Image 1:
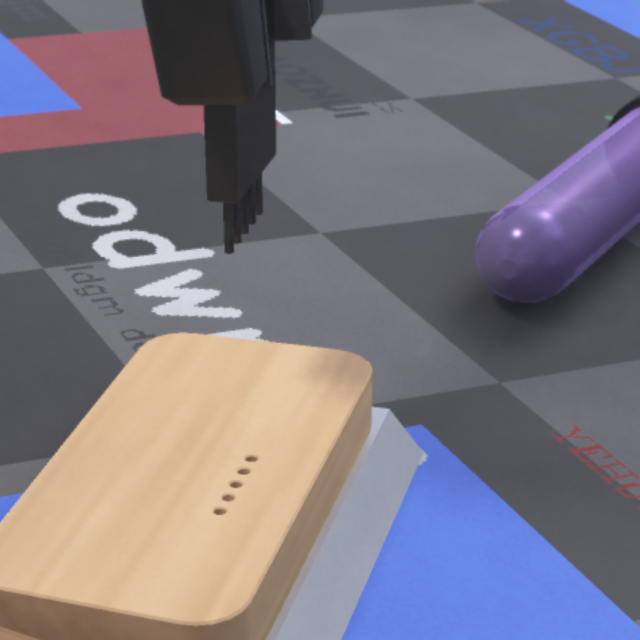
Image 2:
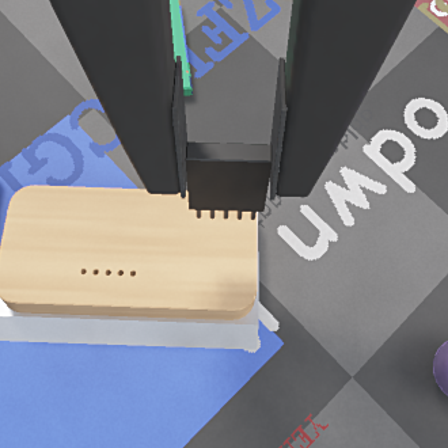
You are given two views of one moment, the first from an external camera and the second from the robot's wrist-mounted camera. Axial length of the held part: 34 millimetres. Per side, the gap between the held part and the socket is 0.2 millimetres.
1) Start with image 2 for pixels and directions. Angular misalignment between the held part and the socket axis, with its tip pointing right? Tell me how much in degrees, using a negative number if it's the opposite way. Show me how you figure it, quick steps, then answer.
Tip at [225, 217]
30 mm back along its center line: [228, 160]
If it were straight, that would be at [231, 160]
The difference has a component of 2.6 px left
At about 4.52 px/mm, that's 2.6 / 4.52 = 0.6 mm
Its rear end leans asin(0.6 / 30) = 1° that way, so its tip points right
Answer: +1
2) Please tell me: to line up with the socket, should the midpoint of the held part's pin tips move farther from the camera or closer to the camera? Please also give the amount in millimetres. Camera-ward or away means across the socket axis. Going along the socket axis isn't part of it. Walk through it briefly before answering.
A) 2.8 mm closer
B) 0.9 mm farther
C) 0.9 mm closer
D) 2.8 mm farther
Image 2: tip at [225, 217], socket at [108, 272]
Image 1: tip at [244, 232], socket at [235, 483]
Let g be the gap along the axis, d the offset away from image 2's camera, and s the offset to the right in image 2
s ≈ 33.1 mm
In image 2 it looks 2.8 mm out along the axis: 0.35 g + 0.91 d - 0.23 s = 2.8
In image 1 it looks 36.3 mm out along the axis: 0.86 g + 0.07 d + 0.51 s = 36.3
Solving: g = 22.3 mm, d = 2.8 mm
Answer: A
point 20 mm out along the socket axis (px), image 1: [232, 349]
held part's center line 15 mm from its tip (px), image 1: [241, 133]
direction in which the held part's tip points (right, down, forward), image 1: [0.11, 0.87, 0.48]
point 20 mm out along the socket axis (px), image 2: [99, 245]
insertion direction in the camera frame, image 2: [-0.03, 0.50, 0.87]
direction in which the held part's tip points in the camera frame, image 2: [-0.01, 0.50, 0.87]
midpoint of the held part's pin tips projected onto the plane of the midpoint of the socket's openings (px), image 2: [222, 248]
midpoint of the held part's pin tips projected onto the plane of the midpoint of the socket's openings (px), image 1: [246, 369]
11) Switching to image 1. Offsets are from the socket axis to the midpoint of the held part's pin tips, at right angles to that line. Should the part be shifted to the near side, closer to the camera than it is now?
Yes
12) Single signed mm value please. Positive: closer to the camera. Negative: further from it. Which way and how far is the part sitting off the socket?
-33.2
